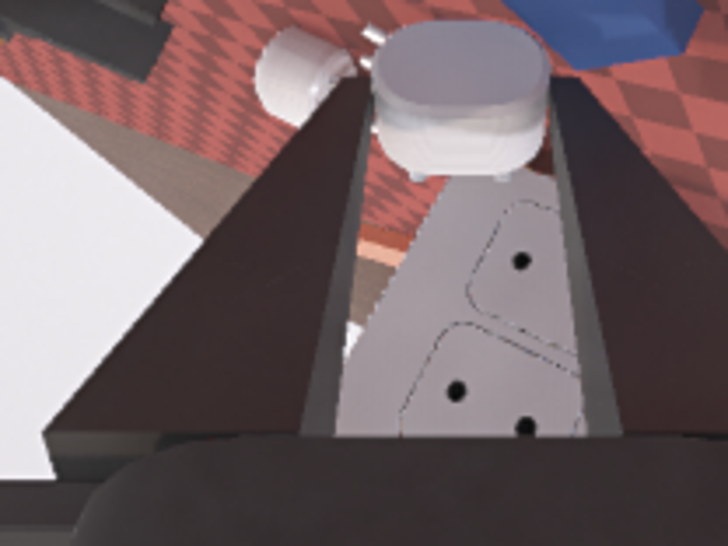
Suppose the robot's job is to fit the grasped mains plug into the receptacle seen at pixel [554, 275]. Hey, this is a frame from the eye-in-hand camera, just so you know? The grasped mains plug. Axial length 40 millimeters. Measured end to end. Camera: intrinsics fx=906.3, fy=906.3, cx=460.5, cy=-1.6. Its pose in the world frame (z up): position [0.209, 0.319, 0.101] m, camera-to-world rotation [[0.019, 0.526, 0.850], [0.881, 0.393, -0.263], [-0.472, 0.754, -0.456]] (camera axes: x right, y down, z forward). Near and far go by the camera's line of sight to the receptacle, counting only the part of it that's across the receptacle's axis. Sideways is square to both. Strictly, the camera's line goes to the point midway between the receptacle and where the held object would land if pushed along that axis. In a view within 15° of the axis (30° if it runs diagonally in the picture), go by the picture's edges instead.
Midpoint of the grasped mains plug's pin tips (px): [460, 175]
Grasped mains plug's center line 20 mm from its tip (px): [460, 122]
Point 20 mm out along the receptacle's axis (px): [539, 243]
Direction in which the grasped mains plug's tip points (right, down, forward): [0.00, 0.70, 0.72]
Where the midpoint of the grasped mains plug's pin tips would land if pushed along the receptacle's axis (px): [503, 254]
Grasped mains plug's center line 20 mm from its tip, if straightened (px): [436, 130]
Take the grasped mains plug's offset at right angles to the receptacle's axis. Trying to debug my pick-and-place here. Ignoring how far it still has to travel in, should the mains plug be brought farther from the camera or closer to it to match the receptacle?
Closer
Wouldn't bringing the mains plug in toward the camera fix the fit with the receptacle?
Yes
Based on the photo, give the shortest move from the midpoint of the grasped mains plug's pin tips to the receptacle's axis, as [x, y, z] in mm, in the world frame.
[-3.9, 14.2, -0.4]
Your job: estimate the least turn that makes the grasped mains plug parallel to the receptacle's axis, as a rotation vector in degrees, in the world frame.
[-3, 11, 10]
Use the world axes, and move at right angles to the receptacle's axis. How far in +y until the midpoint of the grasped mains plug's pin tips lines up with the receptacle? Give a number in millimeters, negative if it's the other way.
+14
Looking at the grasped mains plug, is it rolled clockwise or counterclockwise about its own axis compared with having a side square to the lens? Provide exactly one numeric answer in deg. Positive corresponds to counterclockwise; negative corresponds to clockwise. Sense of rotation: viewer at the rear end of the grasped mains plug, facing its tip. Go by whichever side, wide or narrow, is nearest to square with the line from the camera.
0
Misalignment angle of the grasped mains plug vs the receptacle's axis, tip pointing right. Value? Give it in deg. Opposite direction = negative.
-15
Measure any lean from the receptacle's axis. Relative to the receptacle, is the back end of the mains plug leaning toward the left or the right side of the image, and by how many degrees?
Toward the right side, 15 degrees
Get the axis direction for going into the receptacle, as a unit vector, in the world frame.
[0.96, 0.26, 0.00]
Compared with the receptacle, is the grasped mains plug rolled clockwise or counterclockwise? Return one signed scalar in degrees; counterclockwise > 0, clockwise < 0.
+30
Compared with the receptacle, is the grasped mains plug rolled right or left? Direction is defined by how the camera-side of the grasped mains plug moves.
Right
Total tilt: 15°
